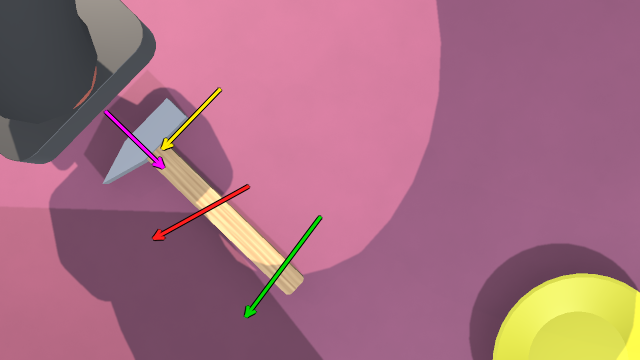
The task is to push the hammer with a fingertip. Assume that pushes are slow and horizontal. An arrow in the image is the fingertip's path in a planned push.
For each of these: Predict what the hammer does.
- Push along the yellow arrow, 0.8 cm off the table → It slides along with almost no turn.
